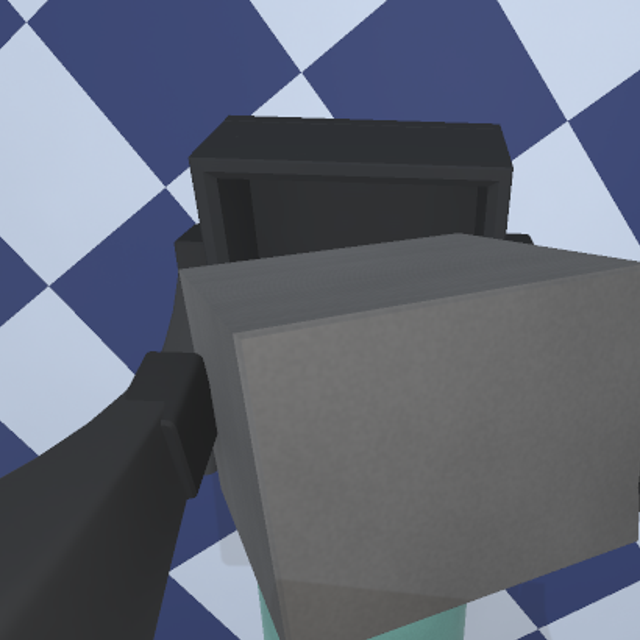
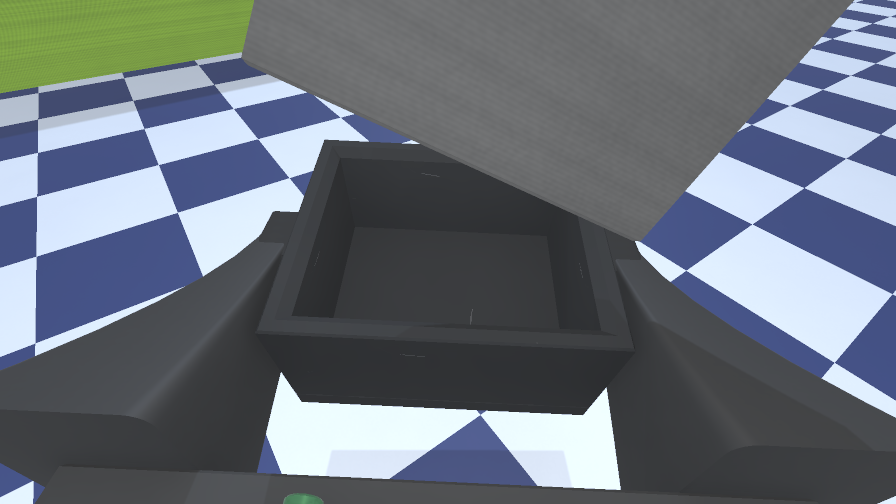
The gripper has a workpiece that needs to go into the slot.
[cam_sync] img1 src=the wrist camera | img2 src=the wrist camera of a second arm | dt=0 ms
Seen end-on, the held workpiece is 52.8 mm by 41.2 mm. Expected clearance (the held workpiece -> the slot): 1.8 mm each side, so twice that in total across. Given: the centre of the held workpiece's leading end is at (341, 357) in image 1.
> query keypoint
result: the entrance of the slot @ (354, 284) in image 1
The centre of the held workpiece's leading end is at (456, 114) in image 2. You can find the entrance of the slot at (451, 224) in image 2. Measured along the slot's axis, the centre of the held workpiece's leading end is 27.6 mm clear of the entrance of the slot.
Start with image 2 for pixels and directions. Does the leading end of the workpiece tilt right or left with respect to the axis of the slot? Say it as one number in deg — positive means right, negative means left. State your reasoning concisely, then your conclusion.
Leading end at (456, 114)
10 mm back along its center line: (488, 53)
If it were straight, that would be at (459, 52)
The difference has a component of 29.3 px right
At about 6.98 px/mm, that's 29.3 / 6.98 = 4.2 mm
Its tail end leans asin(4.2 / 10) = 25° that way, so its leading end points left
Answer: -25
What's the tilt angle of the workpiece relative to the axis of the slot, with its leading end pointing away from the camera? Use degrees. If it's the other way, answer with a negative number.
-19
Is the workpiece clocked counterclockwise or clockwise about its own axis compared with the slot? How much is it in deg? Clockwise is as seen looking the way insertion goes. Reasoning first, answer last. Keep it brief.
Across its leading end, its midline runs from (292, 33) to (584, 178)
Matched to the slot, that would run from (294, 32) to (586, 180)
So it's rolled about 2° counterclockwise
Answer: counterclockwise, 2°
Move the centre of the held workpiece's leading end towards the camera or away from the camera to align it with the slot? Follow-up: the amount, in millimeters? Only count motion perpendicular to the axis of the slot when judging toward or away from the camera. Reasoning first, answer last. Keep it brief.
Image 2: leading end at (456, 114), slot at (451, 224)
Image 1: leading end at (341, 357), slot at (354, 284)
Let g be the gap along the axis, d the offset away from image 2's camera, and s the offset to the right in image 2
s ≈ 0.0 mm
In image 2 it looks 17.4 mm out along the axis: 0.67 g + 0.74 d = 17.4
In image 1 it looks 14.2 mm out along the axis: 0.46 g - 0.87 d - 0.19 s = 14.2
Solving: g = 27.8 mm, d = -1.6 mm
Answer: away, 1.6 mm
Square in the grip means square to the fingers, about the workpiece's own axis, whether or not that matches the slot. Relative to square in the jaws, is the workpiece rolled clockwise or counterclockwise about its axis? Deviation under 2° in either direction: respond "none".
counterclockwise
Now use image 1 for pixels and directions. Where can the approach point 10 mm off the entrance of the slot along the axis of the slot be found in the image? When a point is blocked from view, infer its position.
(350, 305)
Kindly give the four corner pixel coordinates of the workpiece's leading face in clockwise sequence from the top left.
(182, 272), (454, 236), (465, 423), (223, 484)
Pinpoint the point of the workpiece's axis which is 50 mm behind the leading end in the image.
(464, 449)
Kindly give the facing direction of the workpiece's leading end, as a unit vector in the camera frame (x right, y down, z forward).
[-0.42, -0.28, 0.87]
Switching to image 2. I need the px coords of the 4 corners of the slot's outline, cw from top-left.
(338, 151), (569, 162), (604, 325), (288, 310)
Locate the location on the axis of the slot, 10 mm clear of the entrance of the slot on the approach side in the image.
(452, 189)
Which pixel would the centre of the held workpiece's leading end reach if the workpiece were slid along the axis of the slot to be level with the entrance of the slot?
(450, 230)
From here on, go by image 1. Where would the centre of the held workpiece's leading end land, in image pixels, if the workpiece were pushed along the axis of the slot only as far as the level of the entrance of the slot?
(355, 290)
